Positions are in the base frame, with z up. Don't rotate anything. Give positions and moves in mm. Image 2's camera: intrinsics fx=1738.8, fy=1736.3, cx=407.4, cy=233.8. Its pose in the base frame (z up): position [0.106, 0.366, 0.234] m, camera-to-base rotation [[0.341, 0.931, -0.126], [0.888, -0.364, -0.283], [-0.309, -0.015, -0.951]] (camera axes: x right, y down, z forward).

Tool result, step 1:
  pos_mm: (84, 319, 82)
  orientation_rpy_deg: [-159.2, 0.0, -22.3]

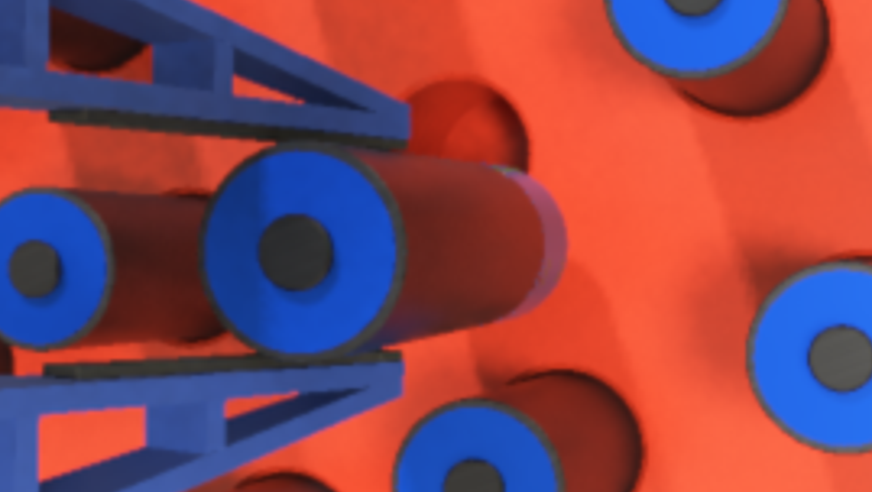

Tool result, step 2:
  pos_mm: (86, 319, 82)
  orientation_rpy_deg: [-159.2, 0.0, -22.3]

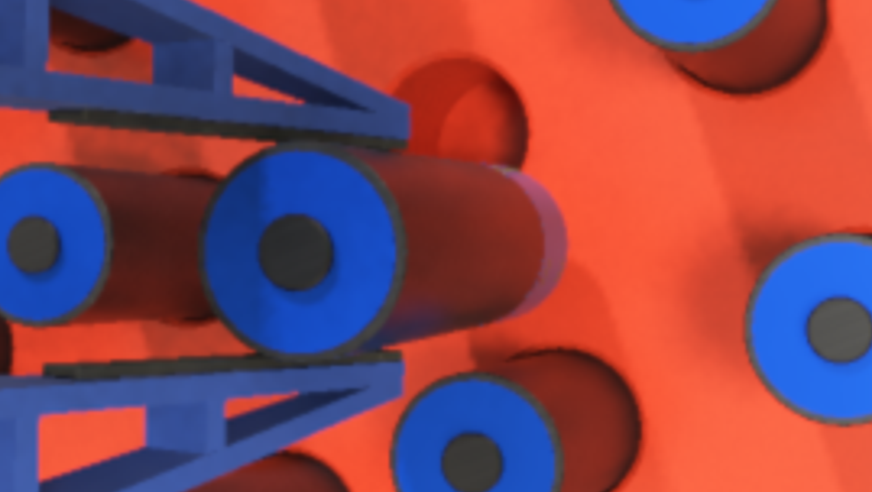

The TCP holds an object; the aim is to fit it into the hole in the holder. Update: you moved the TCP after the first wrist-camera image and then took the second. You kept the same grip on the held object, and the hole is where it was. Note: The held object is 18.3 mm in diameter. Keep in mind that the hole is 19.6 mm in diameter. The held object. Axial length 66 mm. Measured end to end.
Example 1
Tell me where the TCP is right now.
(86, 319, 82)
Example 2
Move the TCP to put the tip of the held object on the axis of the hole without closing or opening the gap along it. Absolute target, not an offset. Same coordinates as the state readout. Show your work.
Now at (86, 319, 82)
Move by (-15, -2, 0)
x: 86 - 15 = 71
y: 319 - 2 = 317
z: 82 + 0 = 82
=> (71, 317, 82)
